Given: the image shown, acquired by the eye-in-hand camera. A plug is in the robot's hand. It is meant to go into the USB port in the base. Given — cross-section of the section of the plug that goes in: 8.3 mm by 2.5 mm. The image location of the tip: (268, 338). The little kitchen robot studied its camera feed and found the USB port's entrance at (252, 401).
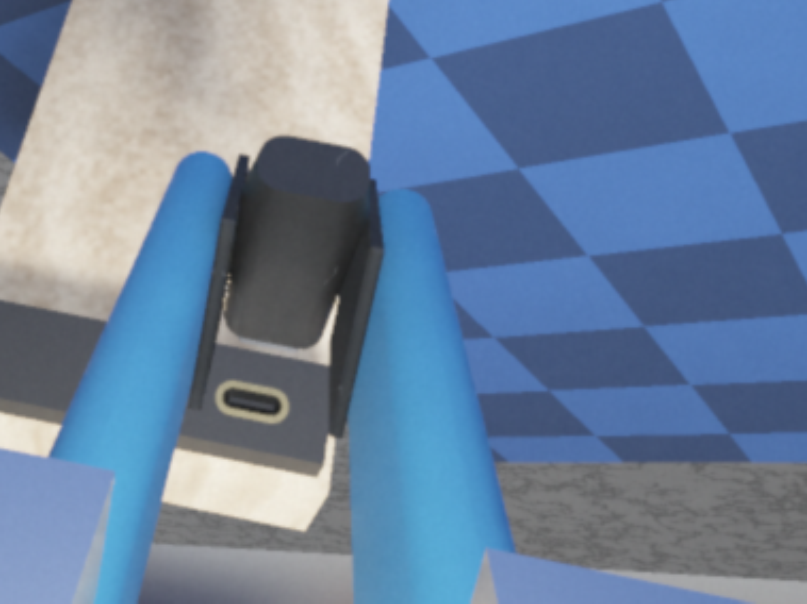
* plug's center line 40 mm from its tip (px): (309, 186)
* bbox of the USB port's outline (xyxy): [222, 387, 282, 416]
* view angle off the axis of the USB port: 17°
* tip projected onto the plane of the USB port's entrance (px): (251, 402)
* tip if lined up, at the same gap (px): (269, 337)
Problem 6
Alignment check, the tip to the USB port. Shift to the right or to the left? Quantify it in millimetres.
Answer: 0.0 mm
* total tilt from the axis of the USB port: 0°
